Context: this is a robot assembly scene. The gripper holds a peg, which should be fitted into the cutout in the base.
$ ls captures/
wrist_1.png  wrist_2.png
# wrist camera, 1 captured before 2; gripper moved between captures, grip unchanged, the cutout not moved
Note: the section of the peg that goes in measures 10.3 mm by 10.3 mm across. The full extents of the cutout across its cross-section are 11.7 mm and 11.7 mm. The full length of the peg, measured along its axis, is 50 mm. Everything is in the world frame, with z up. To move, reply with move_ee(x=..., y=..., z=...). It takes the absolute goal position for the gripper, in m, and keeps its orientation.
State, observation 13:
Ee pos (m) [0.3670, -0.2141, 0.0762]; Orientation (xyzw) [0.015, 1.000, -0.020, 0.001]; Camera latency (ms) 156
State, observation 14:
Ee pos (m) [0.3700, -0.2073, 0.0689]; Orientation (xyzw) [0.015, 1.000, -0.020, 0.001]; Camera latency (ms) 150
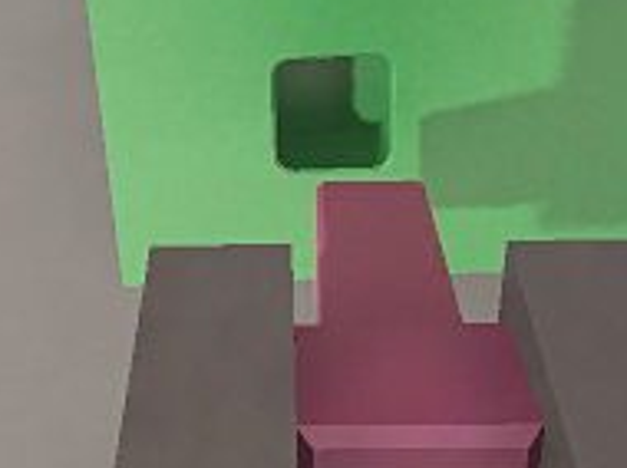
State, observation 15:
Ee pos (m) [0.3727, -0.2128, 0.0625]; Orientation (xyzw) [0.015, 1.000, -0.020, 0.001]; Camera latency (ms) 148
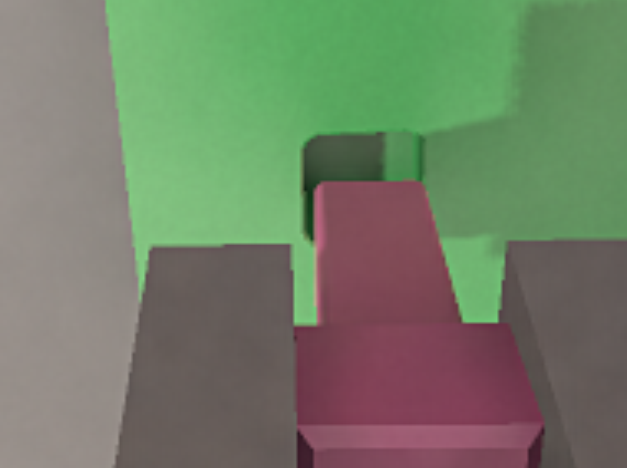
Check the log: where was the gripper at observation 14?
[0.3700, -0.2073, 0.0689]
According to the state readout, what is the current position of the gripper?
[0.3727, -0.2128, 0.0625]
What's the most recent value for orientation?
[0.015, 1.000, -0.020, 0.001]
